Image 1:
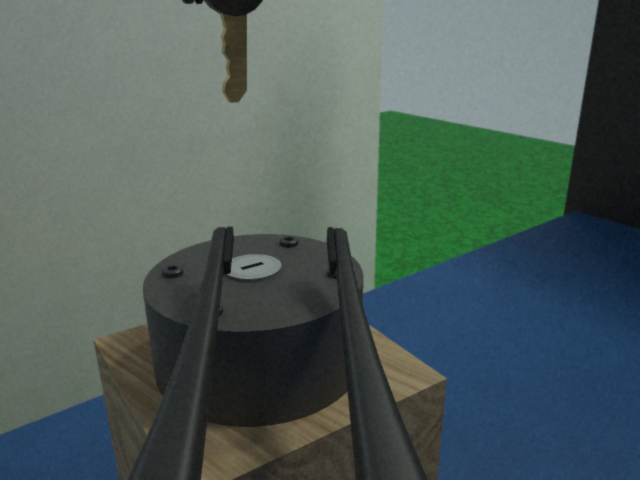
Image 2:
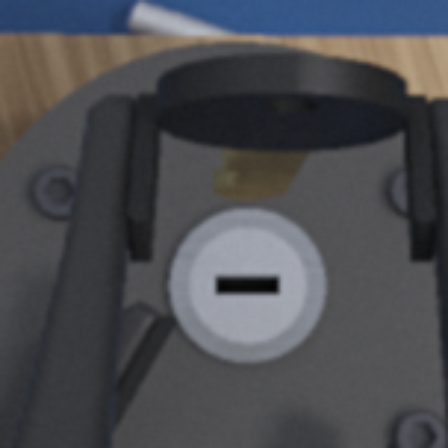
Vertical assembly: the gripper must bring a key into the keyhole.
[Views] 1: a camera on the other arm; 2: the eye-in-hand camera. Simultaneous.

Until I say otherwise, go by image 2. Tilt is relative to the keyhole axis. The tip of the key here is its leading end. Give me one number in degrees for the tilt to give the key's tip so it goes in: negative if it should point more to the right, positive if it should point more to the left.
-4°
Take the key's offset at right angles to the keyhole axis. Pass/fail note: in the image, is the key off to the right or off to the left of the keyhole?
Off to the left
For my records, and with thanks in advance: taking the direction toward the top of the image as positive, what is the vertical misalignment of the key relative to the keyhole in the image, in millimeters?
+1 mm
